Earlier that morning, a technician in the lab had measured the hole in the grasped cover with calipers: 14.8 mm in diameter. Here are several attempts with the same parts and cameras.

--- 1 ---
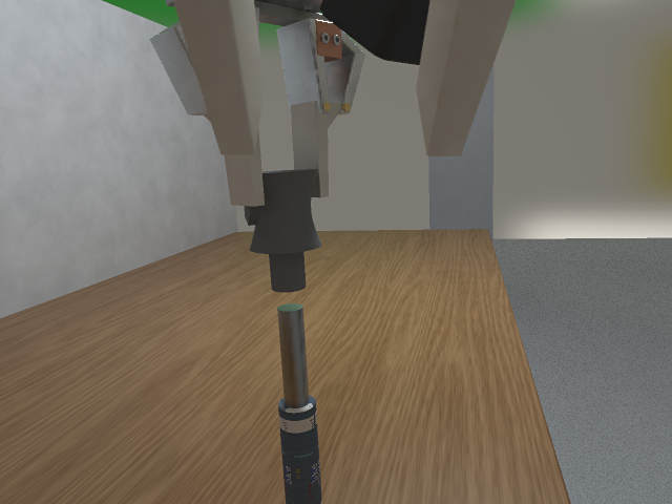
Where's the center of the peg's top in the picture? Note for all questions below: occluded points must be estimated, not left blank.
(290, 307)

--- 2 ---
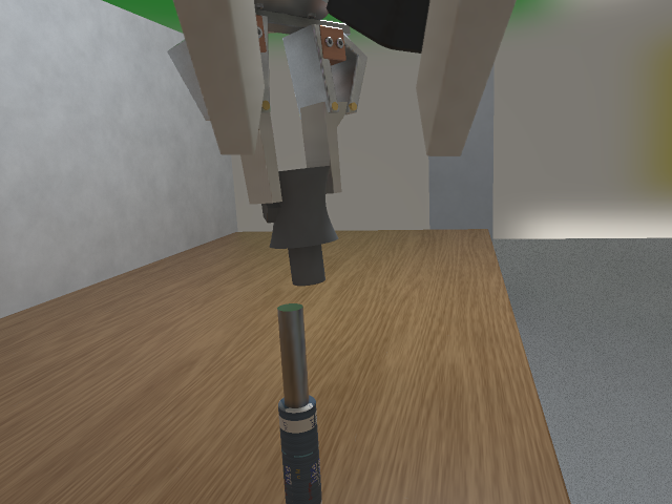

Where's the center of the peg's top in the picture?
(290, 307)

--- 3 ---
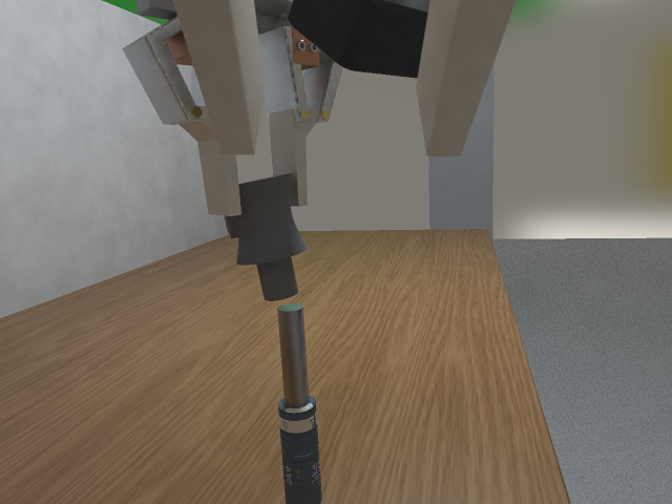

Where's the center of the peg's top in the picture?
(290, 307)

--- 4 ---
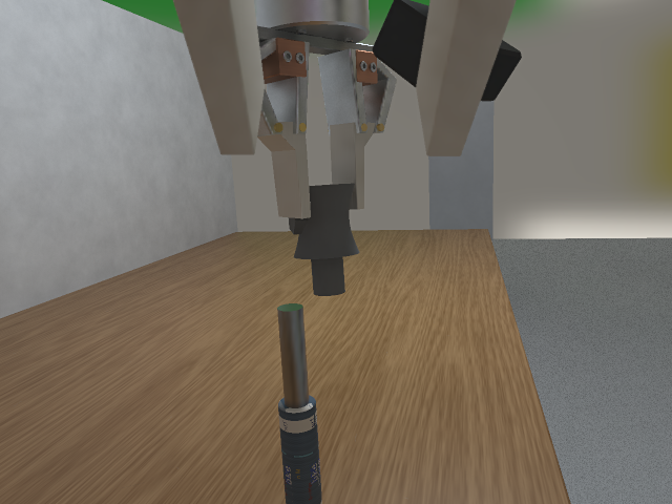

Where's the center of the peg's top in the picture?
(290, 307)

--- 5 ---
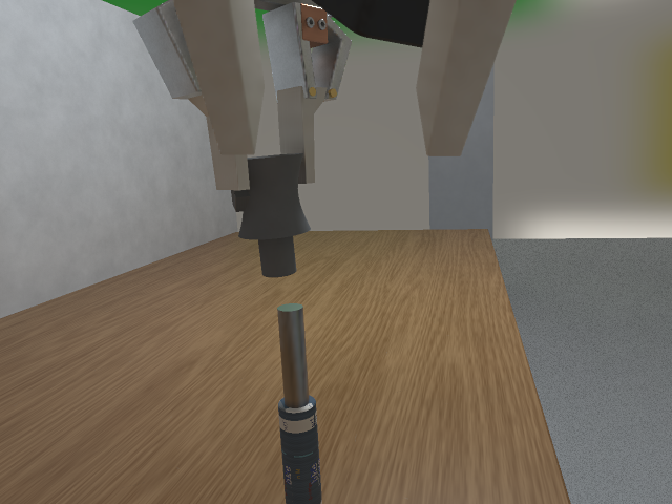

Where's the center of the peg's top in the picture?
(290, 307)

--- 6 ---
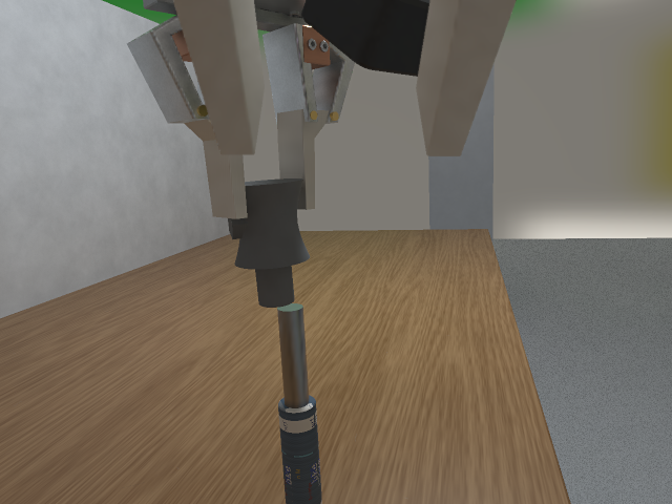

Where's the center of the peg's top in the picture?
(290, 307)
